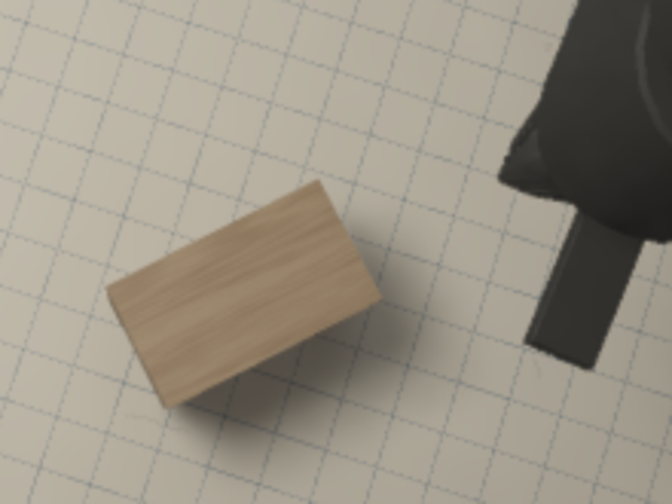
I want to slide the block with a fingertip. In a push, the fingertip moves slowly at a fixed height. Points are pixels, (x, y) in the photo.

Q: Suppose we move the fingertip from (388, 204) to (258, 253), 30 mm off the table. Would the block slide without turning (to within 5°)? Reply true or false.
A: false
